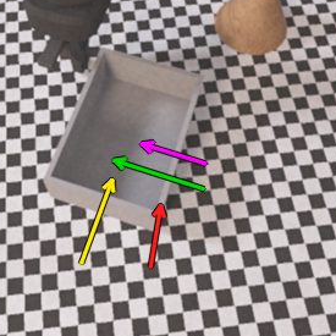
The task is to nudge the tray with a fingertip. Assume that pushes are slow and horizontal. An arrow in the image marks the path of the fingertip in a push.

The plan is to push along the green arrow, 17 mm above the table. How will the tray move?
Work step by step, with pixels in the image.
The push goes from (203, 188) to (114, 160).
In the image, it goes mostly left.
The center of mass is at (127, 138).
The push's line passes below the center of mass.
Pushing left, below the center of mass, turns it clockwise.
Answer: It slides, and turns clockwise by about 15° (seen from above).
